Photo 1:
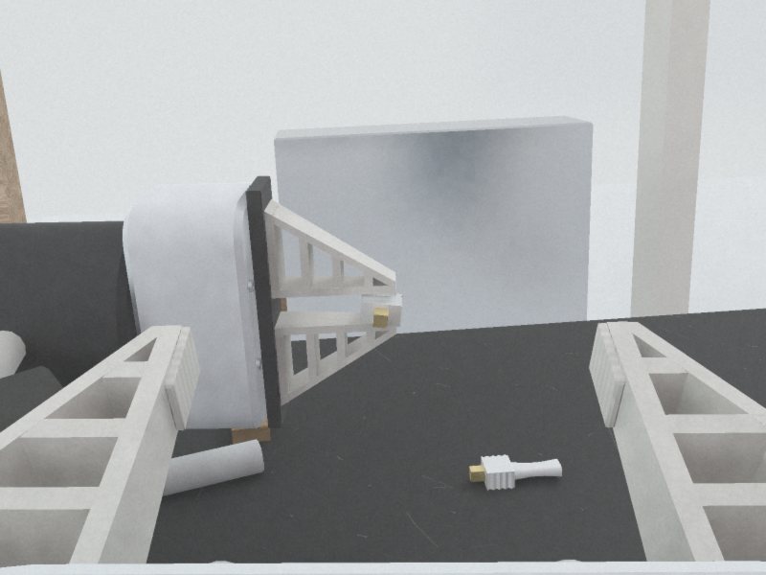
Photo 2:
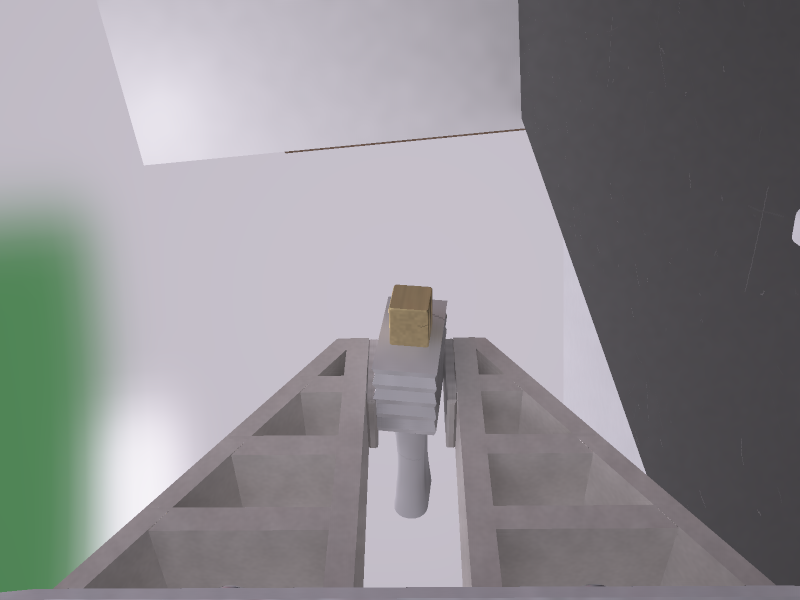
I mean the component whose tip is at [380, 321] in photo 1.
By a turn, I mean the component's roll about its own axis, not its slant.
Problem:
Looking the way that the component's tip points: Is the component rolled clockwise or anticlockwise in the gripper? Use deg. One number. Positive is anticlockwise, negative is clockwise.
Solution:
7
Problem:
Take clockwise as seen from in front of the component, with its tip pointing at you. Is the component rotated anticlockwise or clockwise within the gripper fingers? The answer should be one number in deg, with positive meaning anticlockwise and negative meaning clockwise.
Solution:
-7
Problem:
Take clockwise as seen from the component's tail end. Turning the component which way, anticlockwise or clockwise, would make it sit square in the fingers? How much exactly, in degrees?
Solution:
7° clockwise
